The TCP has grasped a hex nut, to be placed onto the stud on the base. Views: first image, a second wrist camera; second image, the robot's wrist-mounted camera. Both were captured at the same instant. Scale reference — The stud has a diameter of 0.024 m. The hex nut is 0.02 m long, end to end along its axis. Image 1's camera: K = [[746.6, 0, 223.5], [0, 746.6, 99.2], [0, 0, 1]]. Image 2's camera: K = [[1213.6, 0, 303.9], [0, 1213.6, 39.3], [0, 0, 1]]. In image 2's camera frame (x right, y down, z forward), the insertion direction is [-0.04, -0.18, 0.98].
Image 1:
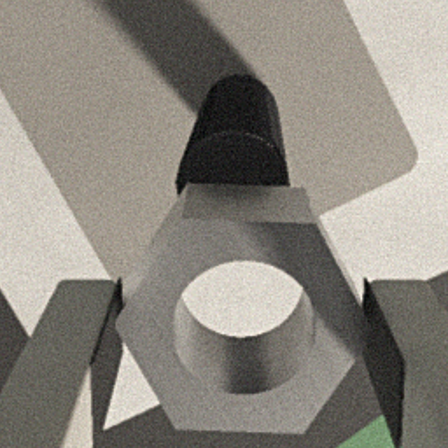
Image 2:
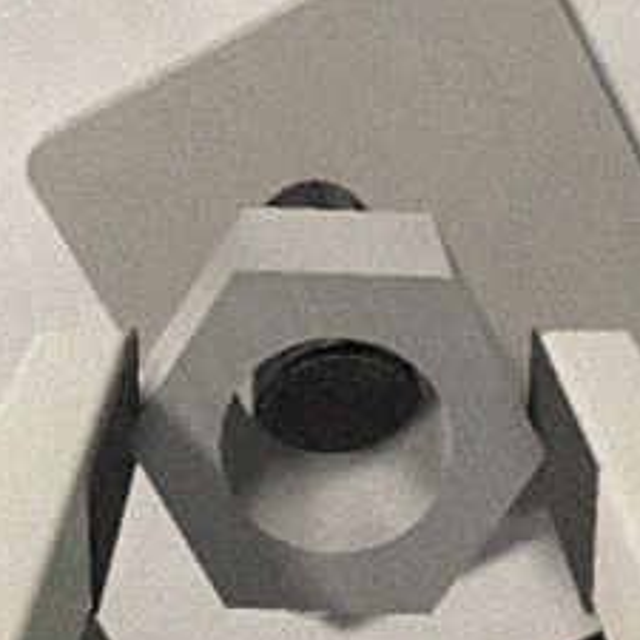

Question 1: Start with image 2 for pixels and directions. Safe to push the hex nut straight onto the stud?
Not yet. Swing the hex nut's back end 2 deg to the right, pivoting on its leading end. Shift the hex nut 16.0 mm away from the viewer. Then slide it straight on.
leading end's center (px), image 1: [241, 279]
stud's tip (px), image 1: [232, 186]
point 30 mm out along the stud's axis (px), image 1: [227, 239]
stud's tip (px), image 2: [341, 441]
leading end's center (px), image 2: [331, 361]
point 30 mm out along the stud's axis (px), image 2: [361, 582]
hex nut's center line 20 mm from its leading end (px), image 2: [335, 445]
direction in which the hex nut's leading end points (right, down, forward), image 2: [0.00, -0.18, 0.98]
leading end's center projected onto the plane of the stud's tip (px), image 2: [326, 328]
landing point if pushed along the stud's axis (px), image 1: [242, 259]

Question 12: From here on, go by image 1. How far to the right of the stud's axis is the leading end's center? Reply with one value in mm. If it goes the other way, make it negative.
+2.9

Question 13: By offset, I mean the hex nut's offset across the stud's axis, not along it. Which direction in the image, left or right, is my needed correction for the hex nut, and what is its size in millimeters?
Left, 2.9 mm
